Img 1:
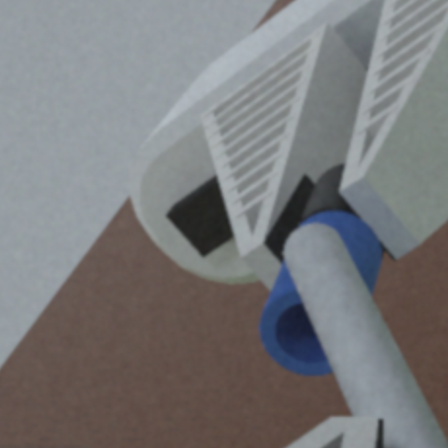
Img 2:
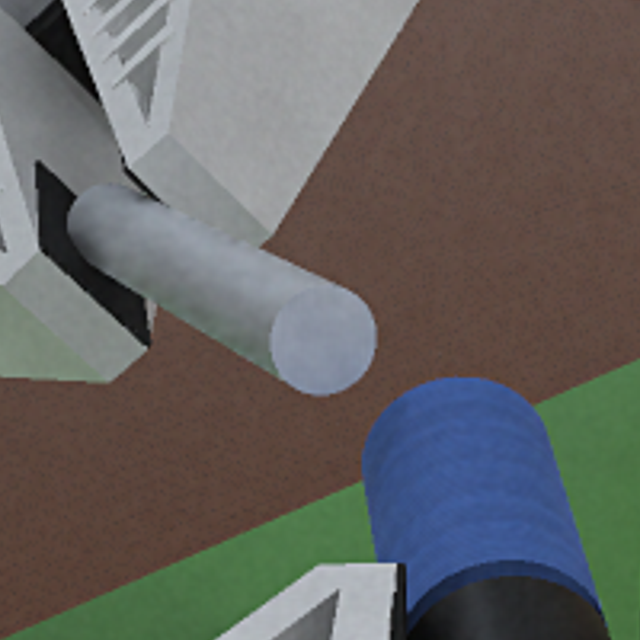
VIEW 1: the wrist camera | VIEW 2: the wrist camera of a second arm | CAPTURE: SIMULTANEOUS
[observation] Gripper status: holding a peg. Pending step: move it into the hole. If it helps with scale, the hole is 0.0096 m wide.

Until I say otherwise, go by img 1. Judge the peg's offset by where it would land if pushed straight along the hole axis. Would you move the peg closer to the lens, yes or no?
No

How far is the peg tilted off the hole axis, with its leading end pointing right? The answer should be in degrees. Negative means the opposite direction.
-20.3

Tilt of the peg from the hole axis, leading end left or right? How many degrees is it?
left, 20.3°
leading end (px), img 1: (313, 250)
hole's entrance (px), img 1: (308, 333)
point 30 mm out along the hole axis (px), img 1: (270, 445)
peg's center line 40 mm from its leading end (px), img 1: (385, 400)
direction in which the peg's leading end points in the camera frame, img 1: [-0.26, -0.45, 0.85]
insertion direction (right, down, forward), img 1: [0.10, -0.44, 0.89]
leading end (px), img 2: (323, 340)
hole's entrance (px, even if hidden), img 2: (456, 459)
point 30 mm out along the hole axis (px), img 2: (416, 293)
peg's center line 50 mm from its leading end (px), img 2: (150, 247)
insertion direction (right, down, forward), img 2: [0.14, 0.46, -0.88]
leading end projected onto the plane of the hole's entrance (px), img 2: (325, 349)
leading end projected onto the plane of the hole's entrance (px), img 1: (315, 245)

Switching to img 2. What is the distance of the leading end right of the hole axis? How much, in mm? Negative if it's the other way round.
-7.9
